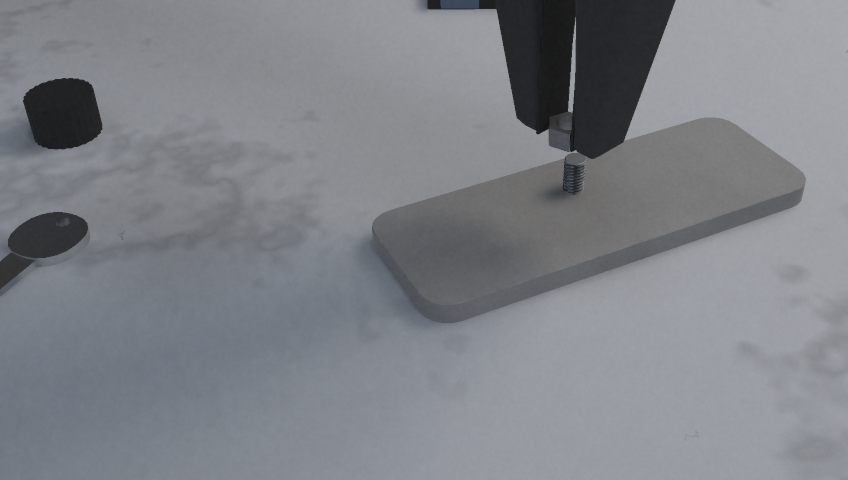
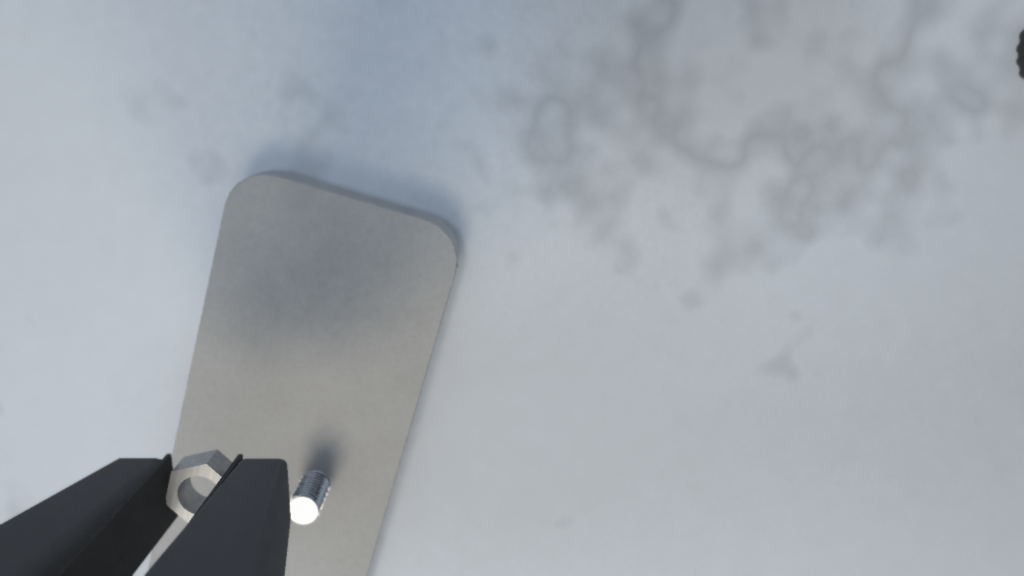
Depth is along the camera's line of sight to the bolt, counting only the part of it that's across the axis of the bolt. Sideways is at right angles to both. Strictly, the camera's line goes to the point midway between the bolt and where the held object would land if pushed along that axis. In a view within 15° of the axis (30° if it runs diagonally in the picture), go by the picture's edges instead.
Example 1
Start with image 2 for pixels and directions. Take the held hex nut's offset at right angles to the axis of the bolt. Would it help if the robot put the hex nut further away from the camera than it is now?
Yes
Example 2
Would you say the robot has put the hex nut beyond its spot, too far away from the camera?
No
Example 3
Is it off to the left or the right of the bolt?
left
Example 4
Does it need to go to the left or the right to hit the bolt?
right
